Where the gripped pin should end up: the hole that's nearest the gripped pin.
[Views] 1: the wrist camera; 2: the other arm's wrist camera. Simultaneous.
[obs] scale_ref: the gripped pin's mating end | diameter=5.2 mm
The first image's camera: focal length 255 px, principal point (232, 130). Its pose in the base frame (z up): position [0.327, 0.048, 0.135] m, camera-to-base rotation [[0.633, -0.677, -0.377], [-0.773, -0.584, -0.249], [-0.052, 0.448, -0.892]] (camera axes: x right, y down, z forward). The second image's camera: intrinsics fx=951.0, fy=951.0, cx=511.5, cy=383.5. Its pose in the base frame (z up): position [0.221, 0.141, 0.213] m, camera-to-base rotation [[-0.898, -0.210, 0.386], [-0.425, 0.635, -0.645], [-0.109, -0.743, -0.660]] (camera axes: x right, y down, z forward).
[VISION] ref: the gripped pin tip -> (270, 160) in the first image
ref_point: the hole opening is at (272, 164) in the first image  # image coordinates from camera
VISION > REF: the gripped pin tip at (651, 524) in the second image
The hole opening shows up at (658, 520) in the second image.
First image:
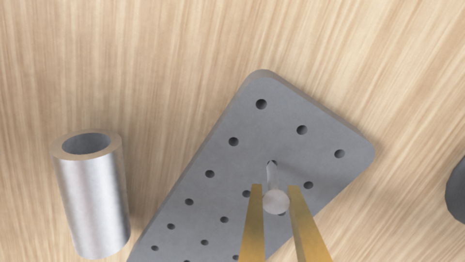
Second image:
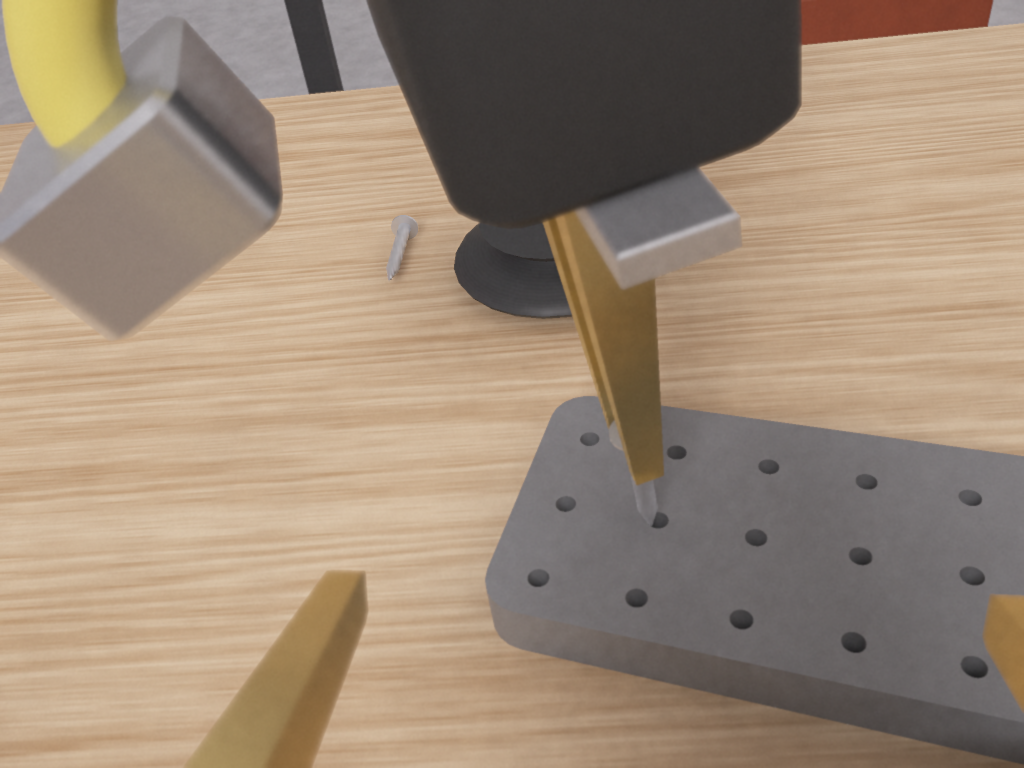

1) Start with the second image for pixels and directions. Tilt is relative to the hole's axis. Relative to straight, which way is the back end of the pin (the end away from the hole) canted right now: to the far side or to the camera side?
Camera side
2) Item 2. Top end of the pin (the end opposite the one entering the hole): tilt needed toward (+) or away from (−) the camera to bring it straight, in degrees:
-4°
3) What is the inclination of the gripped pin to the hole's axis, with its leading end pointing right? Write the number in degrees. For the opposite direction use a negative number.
6
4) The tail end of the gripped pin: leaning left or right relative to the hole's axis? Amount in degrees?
Left, 6°
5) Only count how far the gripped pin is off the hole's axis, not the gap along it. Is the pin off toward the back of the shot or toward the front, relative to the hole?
Toward the front
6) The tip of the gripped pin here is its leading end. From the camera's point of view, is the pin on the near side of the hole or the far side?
The near side.
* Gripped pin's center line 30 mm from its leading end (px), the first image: (274, 191)
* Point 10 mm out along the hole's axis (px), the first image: (274, 175)
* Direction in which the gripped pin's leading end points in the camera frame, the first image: [0.09, -0.34, 0.94]
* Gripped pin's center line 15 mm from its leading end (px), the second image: (644, 490)
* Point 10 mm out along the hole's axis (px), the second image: (657, 494)
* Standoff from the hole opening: 0.2 mm
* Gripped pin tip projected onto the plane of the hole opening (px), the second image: (651, 525)
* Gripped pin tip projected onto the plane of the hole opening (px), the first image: (270, 160)
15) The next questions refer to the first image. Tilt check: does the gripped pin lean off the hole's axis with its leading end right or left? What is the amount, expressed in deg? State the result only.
Right, 1°
